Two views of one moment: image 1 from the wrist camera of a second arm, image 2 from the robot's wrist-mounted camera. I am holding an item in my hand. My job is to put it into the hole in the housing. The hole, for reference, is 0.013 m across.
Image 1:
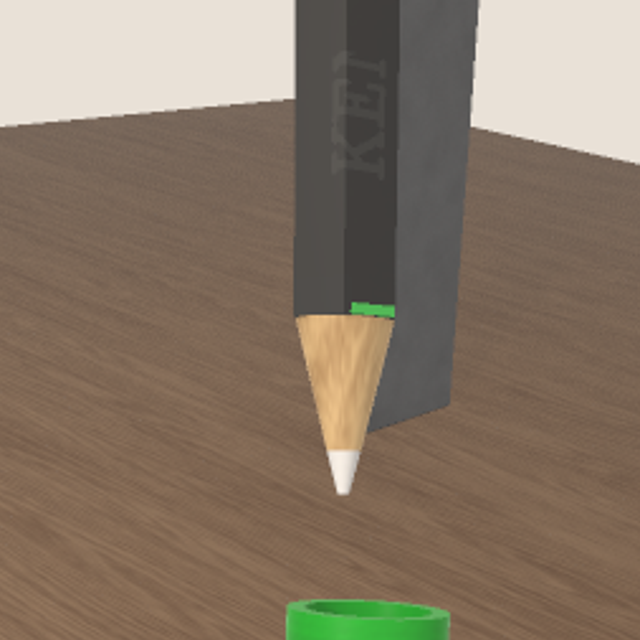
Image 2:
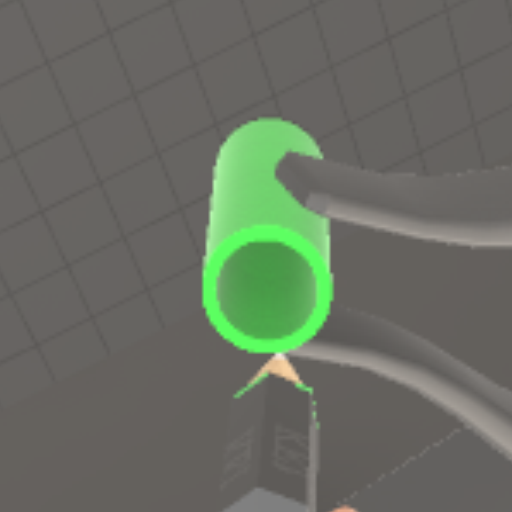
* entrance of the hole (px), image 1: (368,609)
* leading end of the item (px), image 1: (343,493)
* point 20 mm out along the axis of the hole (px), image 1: (378,405)
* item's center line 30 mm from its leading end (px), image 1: (346,166)
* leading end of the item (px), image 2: (279,356)
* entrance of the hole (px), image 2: (266,291)
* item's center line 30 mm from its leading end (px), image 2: (270,470)
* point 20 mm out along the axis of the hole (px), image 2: (264,353)
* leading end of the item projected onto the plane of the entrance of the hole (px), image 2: (280,321)
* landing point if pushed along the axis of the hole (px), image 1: (338,611)
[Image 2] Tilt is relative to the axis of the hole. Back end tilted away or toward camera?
away
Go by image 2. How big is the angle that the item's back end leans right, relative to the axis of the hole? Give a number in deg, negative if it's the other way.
-1
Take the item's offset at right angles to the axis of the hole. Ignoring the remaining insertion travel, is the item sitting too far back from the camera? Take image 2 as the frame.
Yes.
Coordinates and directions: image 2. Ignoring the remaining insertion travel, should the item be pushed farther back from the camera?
No.
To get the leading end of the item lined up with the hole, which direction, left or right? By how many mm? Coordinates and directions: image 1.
right, 3.0 mm
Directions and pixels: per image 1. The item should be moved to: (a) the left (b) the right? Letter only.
b
